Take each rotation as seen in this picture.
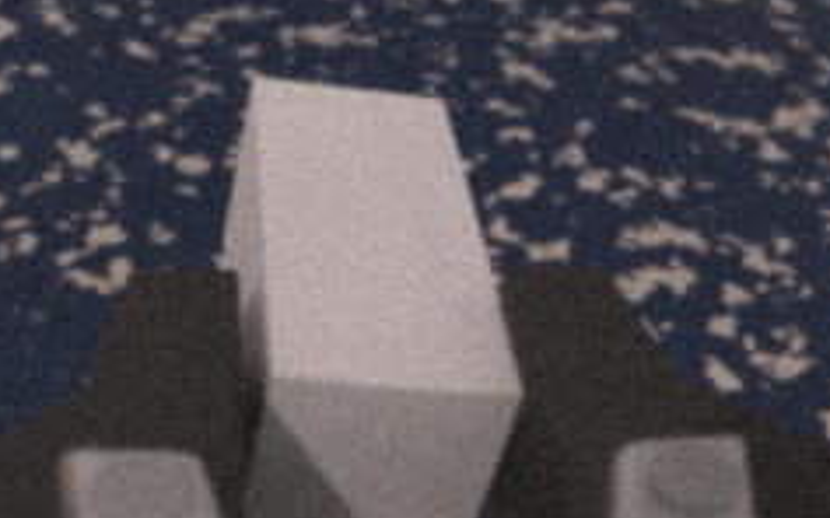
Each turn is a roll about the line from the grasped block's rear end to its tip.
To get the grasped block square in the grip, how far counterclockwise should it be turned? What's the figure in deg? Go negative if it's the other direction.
7.5
